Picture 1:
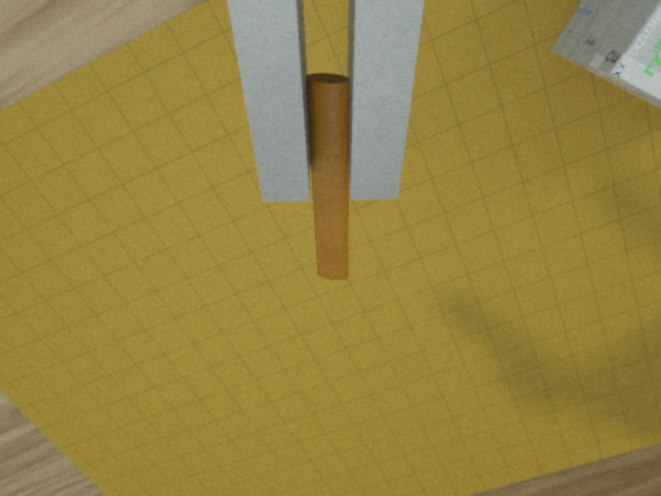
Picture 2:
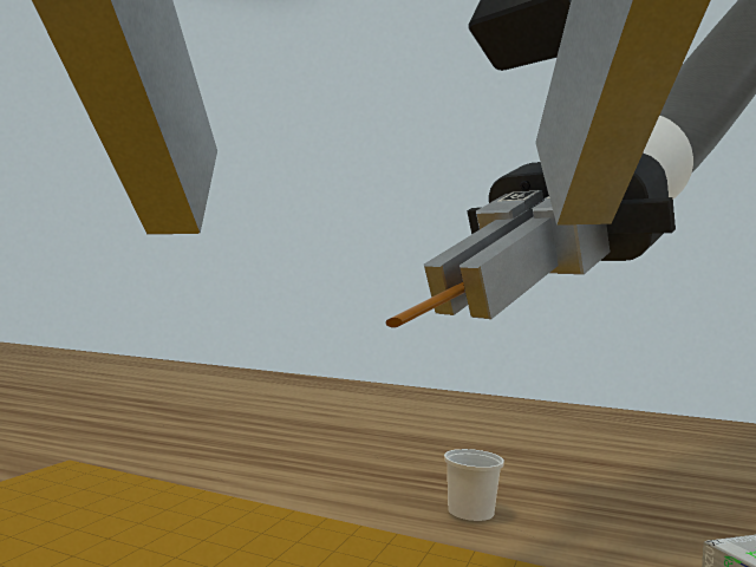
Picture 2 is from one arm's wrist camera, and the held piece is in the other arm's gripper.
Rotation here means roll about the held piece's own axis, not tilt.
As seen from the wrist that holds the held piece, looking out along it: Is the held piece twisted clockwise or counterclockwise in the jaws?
Clockwise

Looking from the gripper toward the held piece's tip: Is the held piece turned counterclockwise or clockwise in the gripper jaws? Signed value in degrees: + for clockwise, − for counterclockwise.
12

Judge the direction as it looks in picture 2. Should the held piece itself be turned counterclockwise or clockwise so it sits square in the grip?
Clockwise

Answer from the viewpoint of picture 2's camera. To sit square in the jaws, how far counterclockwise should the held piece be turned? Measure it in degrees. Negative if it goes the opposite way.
-12
